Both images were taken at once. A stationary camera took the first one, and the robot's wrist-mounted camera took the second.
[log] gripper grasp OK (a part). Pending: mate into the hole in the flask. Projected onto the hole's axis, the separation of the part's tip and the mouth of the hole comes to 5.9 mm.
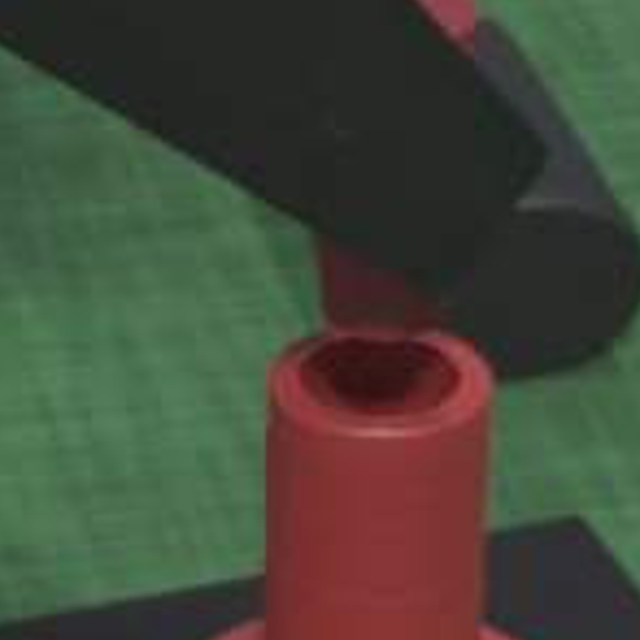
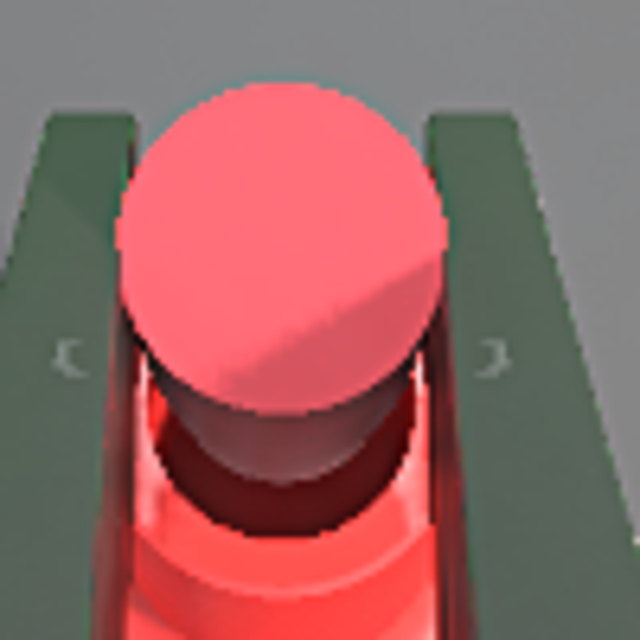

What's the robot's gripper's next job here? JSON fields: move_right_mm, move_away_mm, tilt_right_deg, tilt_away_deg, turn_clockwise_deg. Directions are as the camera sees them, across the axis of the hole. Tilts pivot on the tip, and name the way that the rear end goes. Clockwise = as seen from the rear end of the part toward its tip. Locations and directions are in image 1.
{"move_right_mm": -0.1, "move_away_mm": -0.1, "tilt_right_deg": 0, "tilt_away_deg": 0, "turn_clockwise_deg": 0}
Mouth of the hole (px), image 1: (379, 375)
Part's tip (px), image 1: (383, 309)
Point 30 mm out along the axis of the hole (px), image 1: (390, 29)
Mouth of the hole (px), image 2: (281, 401)
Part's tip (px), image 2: (281, 373)
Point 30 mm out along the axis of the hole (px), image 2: (281, 259)
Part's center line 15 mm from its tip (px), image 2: (281, 303)
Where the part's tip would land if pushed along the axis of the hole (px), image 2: (281, 397)
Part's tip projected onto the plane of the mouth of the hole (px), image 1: (381, 374)
